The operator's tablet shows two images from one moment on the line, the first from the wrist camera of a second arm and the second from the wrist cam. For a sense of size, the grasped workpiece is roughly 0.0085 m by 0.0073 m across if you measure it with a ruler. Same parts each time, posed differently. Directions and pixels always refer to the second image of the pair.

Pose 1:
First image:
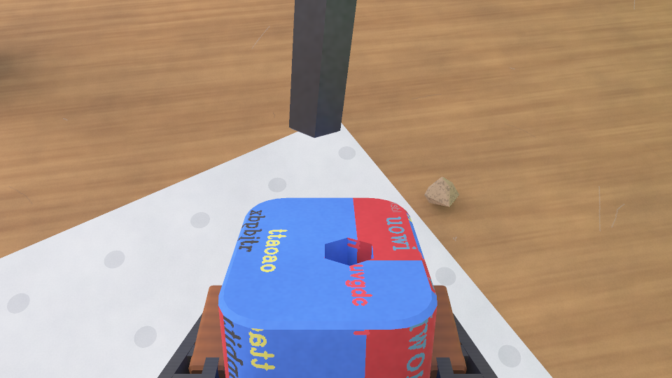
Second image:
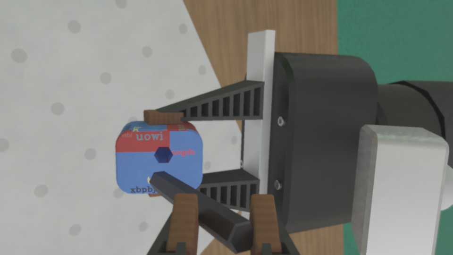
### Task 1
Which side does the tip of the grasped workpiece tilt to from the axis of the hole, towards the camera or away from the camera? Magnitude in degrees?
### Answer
5° away
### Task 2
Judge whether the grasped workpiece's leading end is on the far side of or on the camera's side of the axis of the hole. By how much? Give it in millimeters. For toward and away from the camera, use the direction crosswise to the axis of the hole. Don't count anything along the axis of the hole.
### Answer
5.2 mm to the far side
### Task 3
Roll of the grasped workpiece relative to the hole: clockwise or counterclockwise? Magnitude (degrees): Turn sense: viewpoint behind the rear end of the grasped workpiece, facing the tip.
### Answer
1° counterclockwise
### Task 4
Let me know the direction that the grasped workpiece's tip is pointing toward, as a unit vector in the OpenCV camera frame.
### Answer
[-0.47, -0.08, 0.88]

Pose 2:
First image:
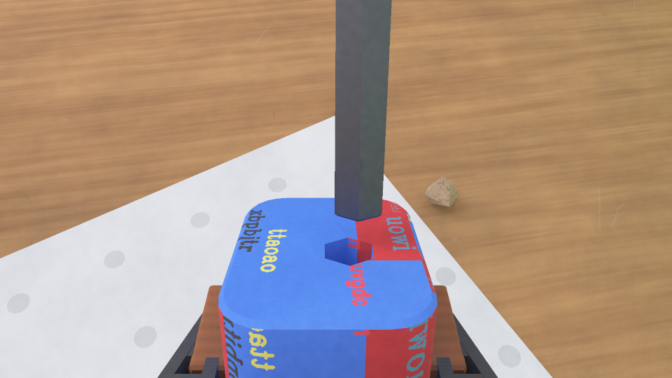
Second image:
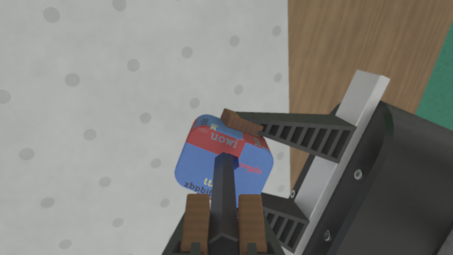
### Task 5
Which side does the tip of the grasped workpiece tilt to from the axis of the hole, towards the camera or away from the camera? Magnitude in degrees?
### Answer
0°
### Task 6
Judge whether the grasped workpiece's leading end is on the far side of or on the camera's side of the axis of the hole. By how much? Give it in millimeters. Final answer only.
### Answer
2.6 mm to the camera's side
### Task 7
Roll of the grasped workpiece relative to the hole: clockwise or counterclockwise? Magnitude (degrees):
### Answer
2° clockwise
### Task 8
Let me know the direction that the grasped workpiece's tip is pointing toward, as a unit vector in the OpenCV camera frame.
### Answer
[0.01, -0.22, 0.97]

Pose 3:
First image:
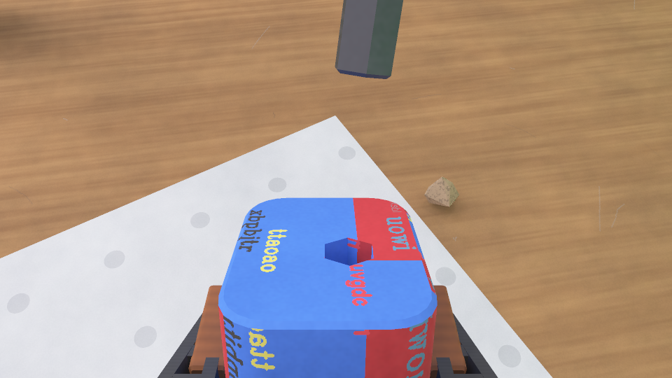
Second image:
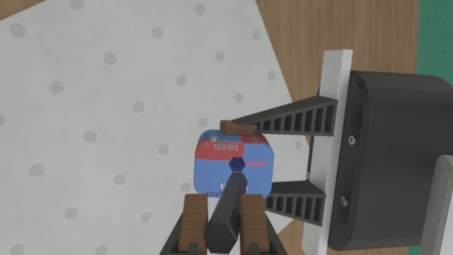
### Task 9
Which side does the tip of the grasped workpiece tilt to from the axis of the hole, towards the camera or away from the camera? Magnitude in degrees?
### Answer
8° away
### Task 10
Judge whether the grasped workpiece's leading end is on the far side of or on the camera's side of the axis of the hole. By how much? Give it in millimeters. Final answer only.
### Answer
1.5 mm to the camera's side
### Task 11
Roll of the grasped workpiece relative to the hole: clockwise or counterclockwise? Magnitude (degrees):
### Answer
3° counterclockwise
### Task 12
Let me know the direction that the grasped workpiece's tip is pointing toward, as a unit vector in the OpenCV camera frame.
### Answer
[0.11, -0.06, 0.99]

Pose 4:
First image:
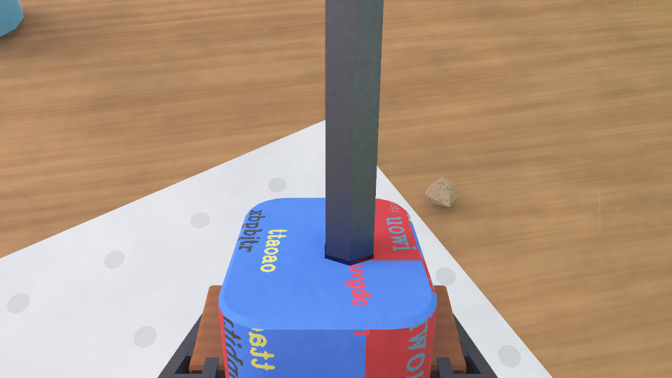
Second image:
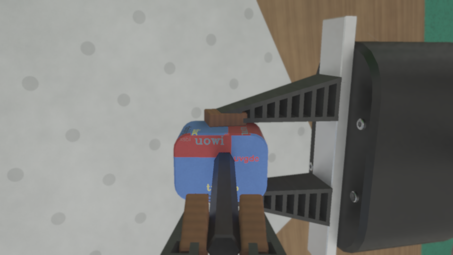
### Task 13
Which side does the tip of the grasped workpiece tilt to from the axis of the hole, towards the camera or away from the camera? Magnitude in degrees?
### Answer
0°
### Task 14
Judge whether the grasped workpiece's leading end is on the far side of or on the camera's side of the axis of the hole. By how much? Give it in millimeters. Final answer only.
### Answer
0.0 mm
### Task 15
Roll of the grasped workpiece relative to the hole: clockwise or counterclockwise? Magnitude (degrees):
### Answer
0°
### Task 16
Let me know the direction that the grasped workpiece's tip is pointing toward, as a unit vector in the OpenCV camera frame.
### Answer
[0.01, -0.22, 0.97]
